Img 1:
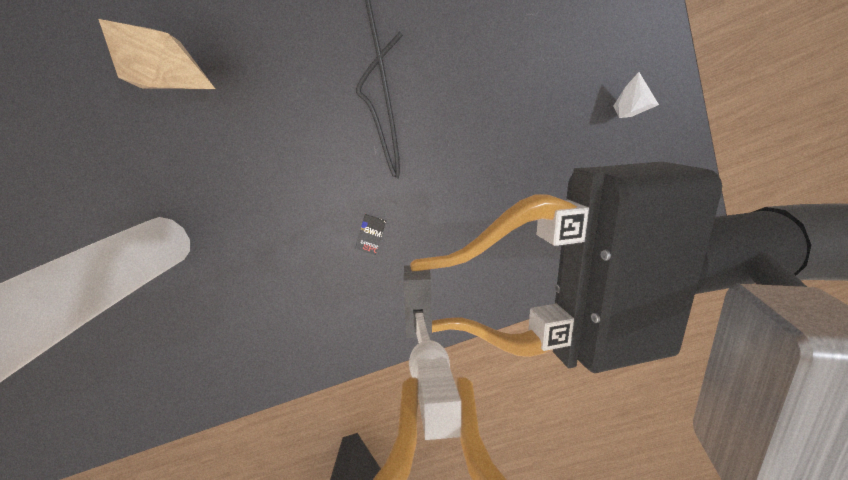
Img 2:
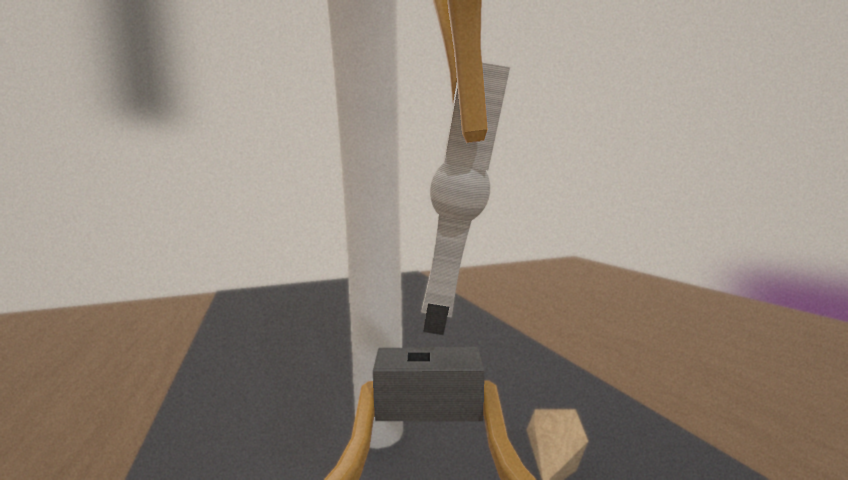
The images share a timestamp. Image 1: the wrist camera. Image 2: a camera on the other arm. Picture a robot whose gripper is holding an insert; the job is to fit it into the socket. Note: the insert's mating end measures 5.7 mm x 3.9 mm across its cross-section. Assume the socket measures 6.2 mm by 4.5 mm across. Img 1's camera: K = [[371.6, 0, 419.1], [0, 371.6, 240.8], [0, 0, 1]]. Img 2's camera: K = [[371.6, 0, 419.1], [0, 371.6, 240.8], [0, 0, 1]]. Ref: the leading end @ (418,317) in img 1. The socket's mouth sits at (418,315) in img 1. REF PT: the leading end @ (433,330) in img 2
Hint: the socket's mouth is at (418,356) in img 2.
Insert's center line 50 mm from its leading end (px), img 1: (434,383)
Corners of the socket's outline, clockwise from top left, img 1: (413,309), (423,309), (423,321), (413,321)
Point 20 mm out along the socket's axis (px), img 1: (419,342)
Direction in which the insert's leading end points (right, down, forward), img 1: [-0.10, -0.19, 0.98]
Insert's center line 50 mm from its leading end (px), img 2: (468,143)
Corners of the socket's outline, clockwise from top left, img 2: (407,352), (429,352), (430,361), (407,361)
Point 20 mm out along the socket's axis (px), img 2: (417,289)
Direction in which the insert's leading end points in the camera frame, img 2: [-0.15, 0.94, 0.31]
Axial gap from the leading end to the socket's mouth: 8 mm
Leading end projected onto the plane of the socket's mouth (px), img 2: (433,356)
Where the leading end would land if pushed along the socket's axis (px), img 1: (417,307)
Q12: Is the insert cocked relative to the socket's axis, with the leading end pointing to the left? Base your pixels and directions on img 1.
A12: Yes
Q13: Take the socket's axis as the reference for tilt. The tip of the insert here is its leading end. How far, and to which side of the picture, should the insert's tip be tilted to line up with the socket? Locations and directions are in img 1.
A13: 5° to the right
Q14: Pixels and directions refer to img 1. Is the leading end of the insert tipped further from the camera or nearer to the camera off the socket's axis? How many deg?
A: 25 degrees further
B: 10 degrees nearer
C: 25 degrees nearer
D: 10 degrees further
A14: D
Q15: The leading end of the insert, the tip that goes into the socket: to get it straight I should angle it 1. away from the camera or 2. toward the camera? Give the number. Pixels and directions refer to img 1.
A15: 2
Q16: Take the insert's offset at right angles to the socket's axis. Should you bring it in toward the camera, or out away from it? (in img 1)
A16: Out away from it
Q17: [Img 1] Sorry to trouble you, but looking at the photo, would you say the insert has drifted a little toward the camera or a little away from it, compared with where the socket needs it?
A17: toward
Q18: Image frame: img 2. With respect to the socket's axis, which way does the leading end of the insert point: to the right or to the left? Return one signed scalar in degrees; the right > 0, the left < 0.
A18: -10
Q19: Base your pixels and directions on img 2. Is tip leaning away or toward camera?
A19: away
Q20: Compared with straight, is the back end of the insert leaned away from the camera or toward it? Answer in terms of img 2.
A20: Toward the camera
